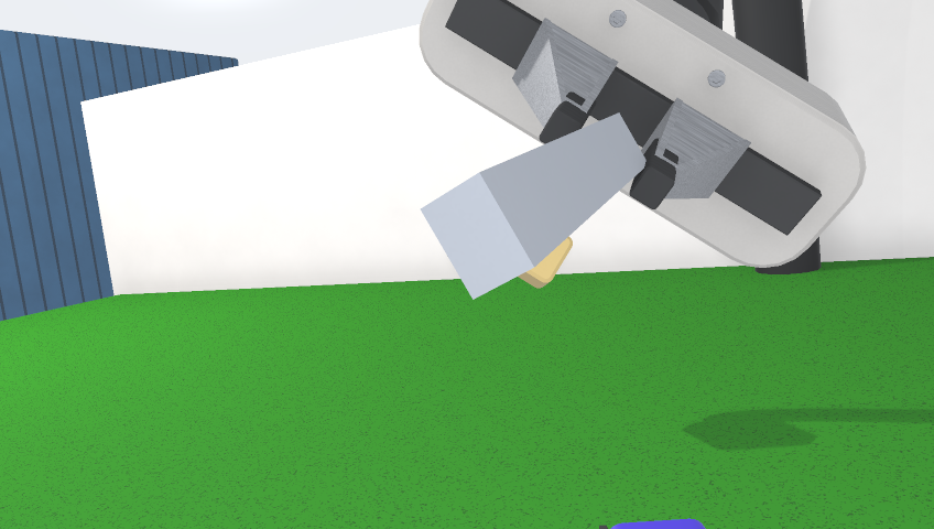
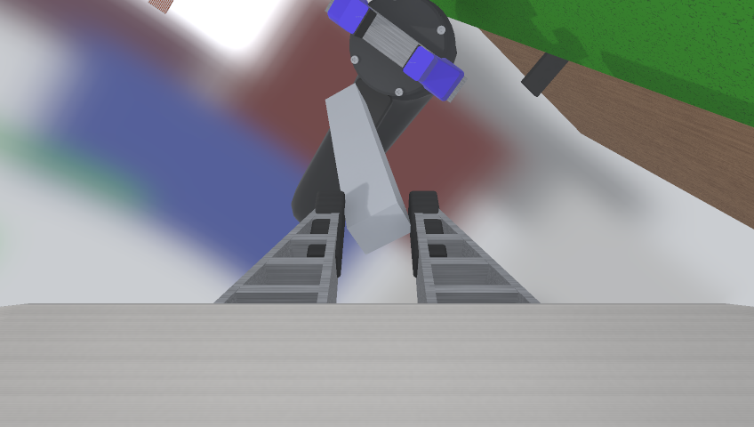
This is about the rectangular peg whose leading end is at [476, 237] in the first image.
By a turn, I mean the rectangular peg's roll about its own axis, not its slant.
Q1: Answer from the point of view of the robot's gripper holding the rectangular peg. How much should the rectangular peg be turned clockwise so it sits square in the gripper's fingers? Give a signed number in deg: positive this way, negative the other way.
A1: 27
